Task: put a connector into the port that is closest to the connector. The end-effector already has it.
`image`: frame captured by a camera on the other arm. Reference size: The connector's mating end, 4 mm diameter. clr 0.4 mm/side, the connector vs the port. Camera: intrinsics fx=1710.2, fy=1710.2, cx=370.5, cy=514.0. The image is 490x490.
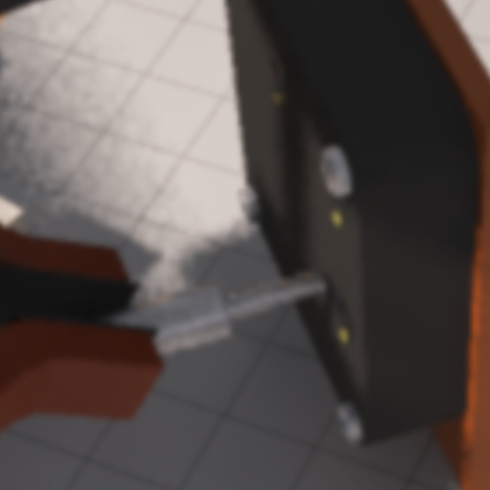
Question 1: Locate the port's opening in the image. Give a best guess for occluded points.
(343, 314)
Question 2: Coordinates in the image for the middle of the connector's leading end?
(325, 280)
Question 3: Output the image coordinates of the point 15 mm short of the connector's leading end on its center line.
(238, 305)
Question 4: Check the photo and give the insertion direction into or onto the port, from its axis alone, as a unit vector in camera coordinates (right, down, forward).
[0.94, -0.31, 0.18]
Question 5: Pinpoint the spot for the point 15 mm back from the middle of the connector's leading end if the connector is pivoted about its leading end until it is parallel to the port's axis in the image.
(237, 307)
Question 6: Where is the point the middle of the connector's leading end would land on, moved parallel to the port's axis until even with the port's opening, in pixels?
(329, 279)
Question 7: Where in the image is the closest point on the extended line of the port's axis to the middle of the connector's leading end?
(339, 315)
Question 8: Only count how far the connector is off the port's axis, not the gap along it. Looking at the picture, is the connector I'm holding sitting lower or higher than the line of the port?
higher
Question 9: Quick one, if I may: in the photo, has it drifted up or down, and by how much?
Up, 6.0 mm
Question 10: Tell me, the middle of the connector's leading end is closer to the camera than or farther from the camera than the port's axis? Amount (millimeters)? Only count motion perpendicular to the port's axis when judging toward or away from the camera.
Can't tell exactly from this view: probably between 2.0 mm closer and 11.0 mm farther. A closer look or another angle would help.
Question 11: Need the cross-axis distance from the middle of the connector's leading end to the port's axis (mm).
6.8
